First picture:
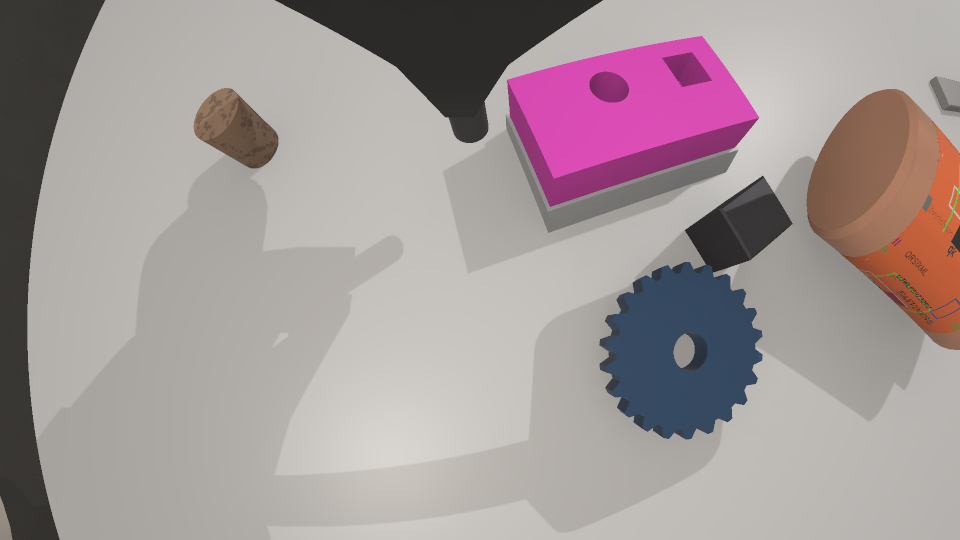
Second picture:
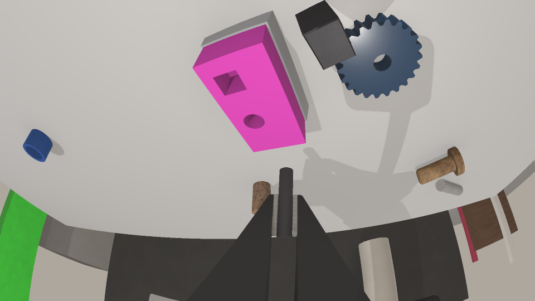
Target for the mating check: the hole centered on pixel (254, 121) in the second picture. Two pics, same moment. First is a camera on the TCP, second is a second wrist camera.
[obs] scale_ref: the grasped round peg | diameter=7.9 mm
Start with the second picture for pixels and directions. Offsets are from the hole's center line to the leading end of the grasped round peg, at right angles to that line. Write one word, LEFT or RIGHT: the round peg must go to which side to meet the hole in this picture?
LEFT
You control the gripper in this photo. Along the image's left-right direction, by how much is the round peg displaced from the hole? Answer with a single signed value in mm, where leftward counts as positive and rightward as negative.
-18.5 mm
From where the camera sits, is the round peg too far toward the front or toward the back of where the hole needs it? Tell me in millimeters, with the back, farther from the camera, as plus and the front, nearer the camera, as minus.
+32.5 mm
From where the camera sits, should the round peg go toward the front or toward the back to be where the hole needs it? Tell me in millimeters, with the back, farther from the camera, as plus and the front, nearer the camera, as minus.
-32.5 mm
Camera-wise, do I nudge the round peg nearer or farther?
nearer
